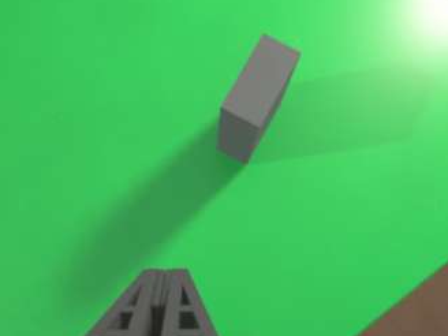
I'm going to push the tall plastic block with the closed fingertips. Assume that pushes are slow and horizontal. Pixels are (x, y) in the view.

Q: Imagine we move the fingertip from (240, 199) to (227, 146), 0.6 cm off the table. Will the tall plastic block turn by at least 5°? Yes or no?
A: Yes
